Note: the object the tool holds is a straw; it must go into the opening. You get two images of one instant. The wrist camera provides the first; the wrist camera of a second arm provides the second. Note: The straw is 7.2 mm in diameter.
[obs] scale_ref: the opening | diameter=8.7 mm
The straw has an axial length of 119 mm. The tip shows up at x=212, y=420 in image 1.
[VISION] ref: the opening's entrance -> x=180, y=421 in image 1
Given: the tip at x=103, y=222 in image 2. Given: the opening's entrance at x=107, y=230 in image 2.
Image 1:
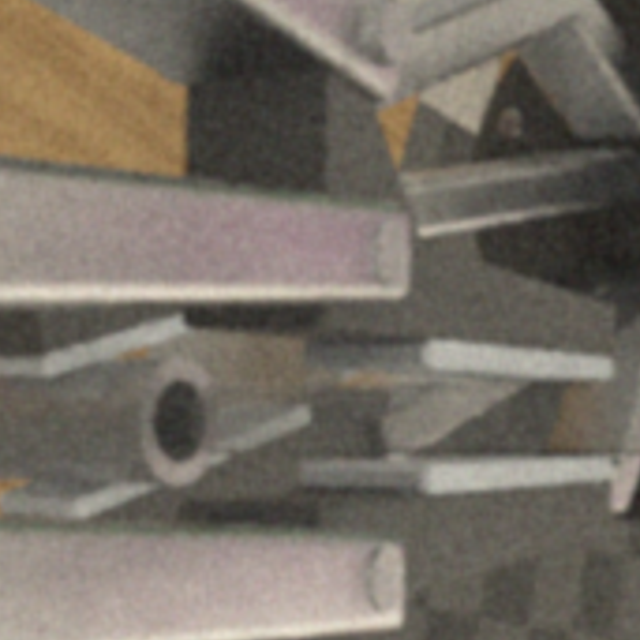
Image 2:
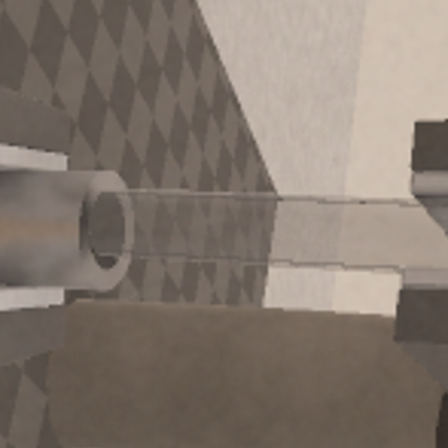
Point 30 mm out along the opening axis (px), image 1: x=440, y=424
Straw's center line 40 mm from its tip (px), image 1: x=558, y=417
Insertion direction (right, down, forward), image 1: [-0.93, 0.00, 0.37]
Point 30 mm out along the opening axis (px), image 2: x=375, y=236
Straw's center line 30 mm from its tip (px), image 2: x=380, y=235
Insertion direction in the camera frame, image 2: [-0.89, -0.01, 0.45]
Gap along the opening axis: 1 mm
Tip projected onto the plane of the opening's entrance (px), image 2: x=93, y=221
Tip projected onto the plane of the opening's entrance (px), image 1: x=202, y=419
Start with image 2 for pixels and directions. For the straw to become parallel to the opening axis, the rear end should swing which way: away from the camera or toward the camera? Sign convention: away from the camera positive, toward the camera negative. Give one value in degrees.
-1
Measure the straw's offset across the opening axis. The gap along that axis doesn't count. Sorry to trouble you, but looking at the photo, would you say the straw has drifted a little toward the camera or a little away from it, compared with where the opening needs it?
toward
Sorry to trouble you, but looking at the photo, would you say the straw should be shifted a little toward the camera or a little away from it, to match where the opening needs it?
away
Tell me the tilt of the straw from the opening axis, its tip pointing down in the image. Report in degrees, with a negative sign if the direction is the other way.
-1
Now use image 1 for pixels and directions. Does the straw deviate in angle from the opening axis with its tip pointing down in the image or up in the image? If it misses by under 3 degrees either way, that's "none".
none
